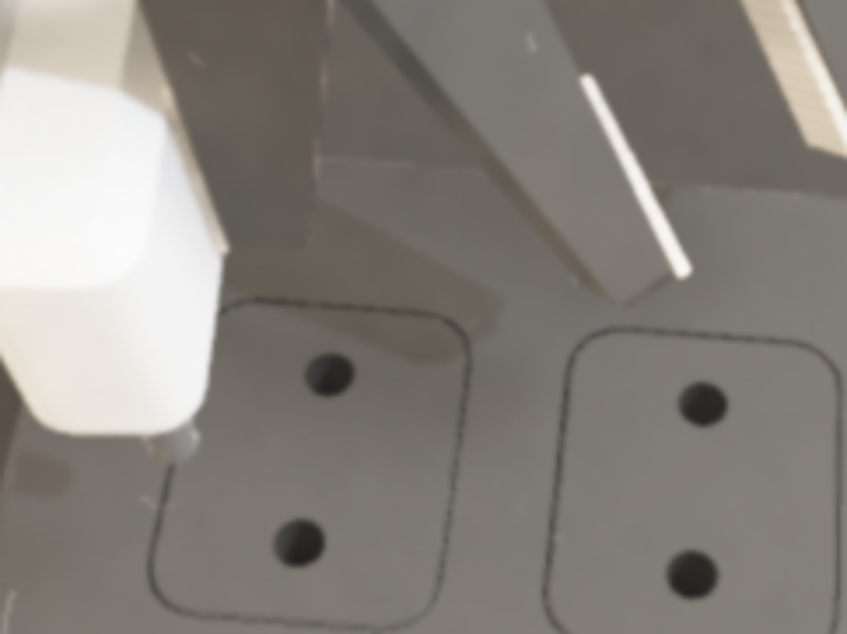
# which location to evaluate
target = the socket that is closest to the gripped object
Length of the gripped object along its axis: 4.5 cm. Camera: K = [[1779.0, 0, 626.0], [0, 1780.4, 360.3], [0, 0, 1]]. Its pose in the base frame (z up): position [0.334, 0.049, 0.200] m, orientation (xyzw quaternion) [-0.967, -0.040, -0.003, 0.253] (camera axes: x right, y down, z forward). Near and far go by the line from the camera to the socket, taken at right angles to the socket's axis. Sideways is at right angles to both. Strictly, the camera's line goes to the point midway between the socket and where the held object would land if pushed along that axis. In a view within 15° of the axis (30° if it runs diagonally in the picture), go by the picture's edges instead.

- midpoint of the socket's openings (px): (314, 456)
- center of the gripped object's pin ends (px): (187, 354)
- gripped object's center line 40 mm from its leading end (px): (83, 85)
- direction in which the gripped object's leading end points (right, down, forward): [-0.03, 0.49, 0.87]
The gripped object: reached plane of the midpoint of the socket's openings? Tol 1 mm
no
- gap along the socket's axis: 17.7 mm
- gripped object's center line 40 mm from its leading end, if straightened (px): (83, 85)
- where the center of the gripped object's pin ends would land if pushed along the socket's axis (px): (220, 439)
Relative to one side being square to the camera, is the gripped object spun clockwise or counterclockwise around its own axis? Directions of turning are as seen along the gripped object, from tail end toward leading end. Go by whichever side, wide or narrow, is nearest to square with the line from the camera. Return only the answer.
clockwise
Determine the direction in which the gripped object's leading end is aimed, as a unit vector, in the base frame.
[0.00, 0.00, -1.00]
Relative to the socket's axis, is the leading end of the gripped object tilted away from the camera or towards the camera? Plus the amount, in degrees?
0°
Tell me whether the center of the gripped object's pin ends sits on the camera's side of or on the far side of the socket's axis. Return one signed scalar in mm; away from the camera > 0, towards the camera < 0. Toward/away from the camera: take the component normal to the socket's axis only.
5.3
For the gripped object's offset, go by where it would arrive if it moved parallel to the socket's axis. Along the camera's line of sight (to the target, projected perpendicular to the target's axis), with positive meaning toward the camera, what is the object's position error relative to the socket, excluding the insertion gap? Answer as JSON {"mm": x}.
{"mm": -5.3}
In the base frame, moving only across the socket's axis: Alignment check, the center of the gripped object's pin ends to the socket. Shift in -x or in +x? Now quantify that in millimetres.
+x, 9.8 mm
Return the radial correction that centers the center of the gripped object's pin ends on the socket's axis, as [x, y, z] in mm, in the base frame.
[9.8, -1.0, 0.0]
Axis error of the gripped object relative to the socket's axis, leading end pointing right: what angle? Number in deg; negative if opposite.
0
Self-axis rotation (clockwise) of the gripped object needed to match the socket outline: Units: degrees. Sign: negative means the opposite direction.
4
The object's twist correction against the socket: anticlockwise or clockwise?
The twist correction is clockwise.
